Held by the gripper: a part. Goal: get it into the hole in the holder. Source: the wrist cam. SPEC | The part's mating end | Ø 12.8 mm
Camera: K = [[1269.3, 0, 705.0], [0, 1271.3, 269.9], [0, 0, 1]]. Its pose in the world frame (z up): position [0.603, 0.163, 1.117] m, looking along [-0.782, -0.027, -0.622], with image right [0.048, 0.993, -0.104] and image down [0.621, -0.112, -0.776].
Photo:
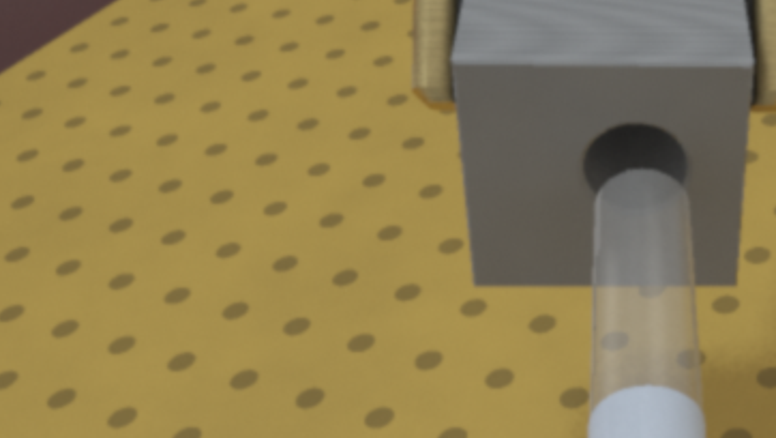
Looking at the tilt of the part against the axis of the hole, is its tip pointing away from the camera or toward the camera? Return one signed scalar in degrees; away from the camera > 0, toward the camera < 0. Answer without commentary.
0
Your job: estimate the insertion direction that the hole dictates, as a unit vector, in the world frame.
[-1.00, 0.00, 0.02]
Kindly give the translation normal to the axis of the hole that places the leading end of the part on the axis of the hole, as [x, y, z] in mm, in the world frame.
[0.0, -0.8, 0.4]
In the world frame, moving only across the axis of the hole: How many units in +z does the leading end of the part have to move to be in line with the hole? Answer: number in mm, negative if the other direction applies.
0
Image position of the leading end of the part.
[642, 203]
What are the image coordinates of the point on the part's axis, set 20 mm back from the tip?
[644, 301]
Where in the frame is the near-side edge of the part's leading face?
[641, 169]
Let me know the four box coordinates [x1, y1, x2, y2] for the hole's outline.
[583, 126, 687, 211]
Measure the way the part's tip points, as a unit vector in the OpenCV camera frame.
[-0.05, -0.64, 0.77]
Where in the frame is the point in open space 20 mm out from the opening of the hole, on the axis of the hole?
[636, 261]
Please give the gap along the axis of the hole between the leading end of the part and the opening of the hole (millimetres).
7 mm
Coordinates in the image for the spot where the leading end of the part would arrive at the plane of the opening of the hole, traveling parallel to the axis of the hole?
[641, 171]
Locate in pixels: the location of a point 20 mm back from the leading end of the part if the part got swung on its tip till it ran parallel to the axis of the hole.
[644, 301]
